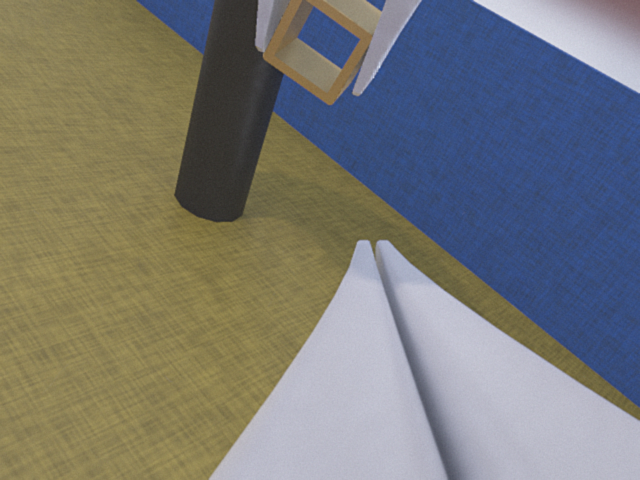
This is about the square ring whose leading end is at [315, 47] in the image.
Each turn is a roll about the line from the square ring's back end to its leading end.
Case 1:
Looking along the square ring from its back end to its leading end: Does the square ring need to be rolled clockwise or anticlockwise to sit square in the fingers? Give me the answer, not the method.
clockwise

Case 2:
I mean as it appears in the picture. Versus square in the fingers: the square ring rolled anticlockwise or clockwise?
clockwise
